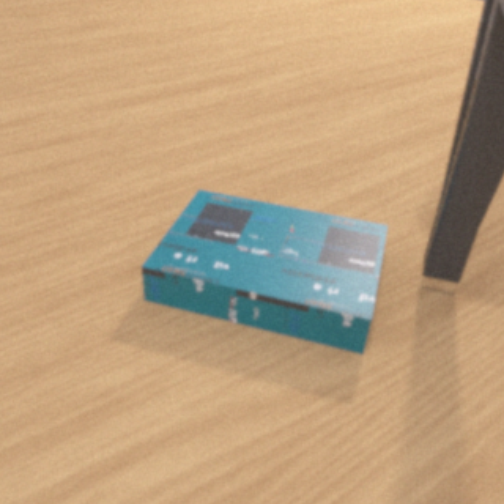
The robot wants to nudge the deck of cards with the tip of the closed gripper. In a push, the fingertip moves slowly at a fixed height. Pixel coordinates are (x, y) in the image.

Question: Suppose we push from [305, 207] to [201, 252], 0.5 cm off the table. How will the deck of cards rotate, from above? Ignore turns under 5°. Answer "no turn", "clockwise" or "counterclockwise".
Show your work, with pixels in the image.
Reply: In the image, it goes mostly left.
The center of mass is at [270, 261]. Projected to the push's height, it's at [270, 269].
The push's line passes above the center of mass.
Pushing left, above the center of mass, turns it counterclockwise.
Answer: counterclockwise
